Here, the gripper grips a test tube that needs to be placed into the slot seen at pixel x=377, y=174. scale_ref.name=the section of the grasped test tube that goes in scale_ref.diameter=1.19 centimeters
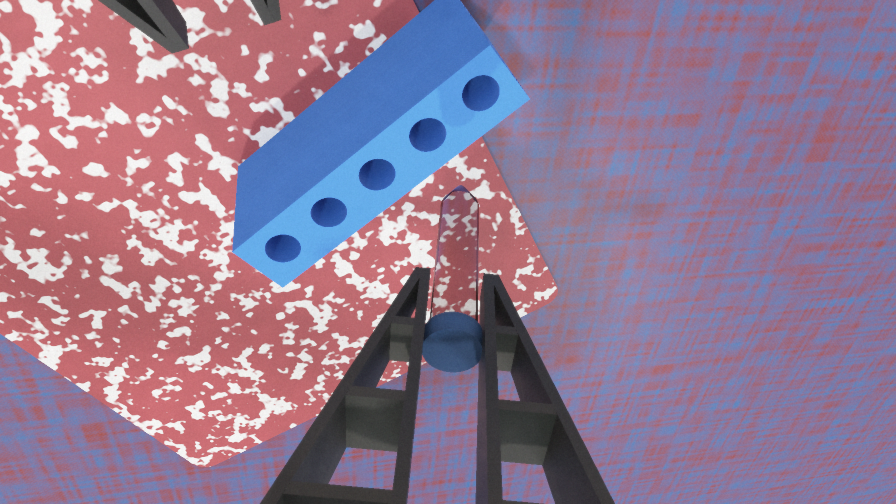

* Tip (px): (460, 189)
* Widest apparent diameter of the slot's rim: 37 px
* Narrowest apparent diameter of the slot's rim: 31 px
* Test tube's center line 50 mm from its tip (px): (455, 291)
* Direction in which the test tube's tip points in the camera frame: [0.05, -0.60, 0.80]
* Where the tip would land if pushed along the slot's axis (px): (443, 147)
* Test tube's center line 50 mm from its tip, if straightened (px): (503, 293)
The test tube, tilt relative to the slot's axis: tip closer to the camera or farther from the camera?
Farther
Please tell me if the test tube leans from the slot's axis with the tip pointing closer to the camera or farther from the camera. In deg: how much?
Farther, 5°
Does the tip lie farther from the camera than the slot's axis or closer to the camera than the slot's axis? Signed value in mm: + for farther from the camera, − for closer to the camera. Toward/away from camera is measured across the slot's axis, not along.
-2.2
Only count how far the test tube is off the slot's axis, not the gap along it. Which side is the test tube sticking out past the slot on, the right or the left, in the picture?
right
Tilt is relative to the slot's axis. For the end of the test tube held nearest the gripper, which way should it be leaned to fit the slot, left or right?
right
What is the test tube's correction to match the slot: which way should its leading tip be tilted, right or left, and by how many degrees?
Left, 14 degrees
